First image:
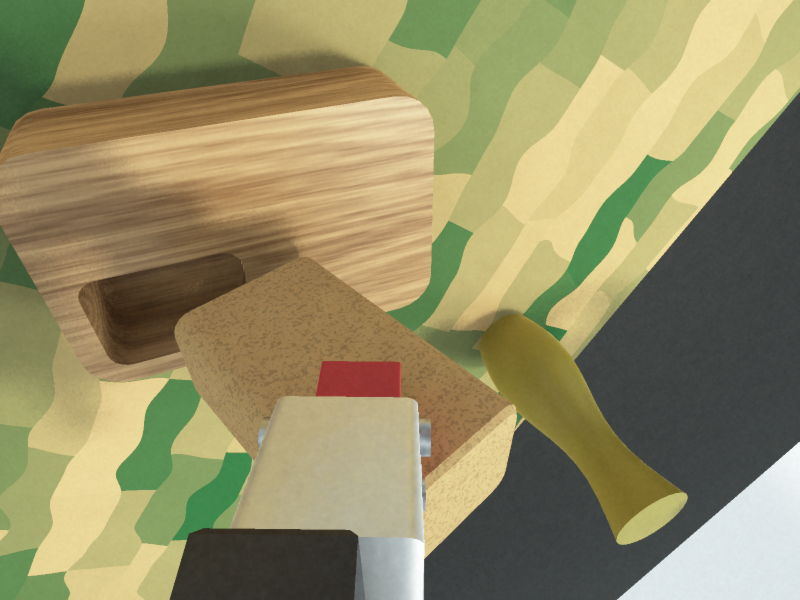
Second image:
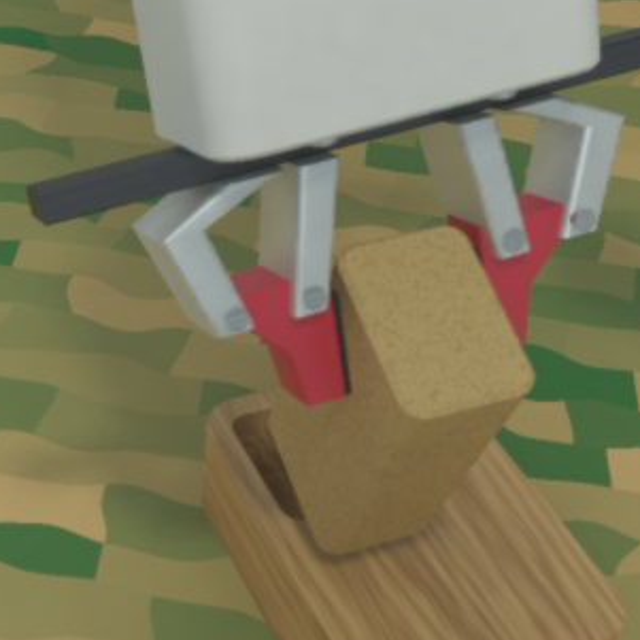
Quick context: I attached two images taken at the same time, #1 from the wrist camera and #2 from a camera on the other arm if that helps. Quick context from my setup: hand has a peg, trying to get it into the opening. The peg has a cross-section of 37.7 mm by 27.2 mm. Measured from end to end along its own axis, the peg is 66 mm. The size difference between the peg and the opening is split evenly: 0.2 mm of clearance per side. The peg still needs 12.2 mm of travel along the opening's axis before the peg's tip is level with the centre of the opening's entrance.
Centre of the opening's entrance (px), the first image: [175, 310]
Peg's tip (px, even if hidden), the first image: [255, 323]
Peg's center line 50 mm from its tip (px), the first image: [390, 450]
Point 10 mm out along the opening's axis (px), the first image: [177, 335]
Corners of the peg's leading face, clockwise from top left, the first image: [173, 320], [307, 254], [318, 326], [202, 394]
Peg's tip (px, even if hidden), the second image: [346, 470]
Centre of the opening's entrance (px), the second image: [309, 456]
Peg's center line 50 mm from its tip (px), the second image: [412, 358]
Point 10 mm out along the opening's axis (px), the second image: [314, 425]
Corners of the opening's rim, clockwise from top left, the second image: [225, 418], [328, 394], [398, 496], [290, 525]
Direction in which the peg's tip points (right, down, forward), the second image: [-0.12, 0.42, 0.90]
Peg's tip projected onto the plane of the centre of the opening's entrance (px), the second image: [340, 508]
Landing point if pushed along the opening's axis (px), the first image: [247, 295]

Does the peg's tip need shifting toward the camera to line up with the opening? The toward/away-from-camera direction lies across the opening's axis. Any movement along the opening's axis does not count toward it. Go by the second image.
No

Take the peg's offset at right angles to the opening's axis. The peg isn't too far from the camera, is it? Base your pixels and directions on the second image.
No, it isn't.

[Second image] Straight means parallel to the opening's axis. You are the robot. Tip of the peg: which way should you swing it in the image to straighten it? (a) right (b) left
a

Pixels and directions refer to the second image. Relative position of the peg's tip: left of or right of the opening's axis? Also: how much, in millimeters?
Right, 8.7 mm

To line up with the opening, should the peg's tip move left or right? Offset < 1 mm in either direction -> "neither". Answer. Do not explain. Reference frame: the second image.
Left

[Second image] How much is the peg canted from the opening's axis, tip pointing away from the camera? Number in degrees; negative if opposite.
18.9

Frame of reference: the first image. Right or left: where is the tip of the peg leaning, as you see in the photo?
left

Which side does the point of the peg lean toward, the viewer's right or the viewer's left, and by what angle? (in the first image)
The viewer's left, 21.3°
